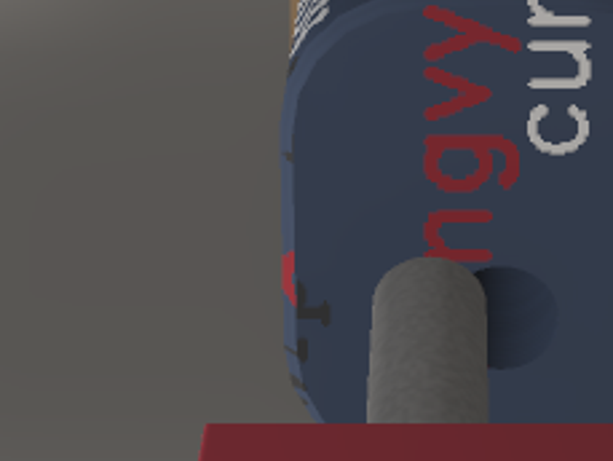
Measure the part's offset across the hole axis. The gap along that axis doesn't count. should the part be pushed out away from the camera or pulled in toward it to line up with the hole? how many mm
pushed out away from the camera, 3 mm
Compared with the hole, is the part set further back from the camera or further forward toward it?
Further forward
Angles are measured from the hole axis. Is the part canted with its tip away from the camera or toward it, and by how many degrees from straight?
Tip toward the camera, 4°
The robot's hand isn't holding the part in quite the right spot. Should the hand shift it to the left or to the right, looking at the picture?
It should shift it to the right.
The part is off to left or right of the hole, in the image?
Left
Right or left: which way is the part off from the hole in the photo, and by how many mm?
Left, 3 mm
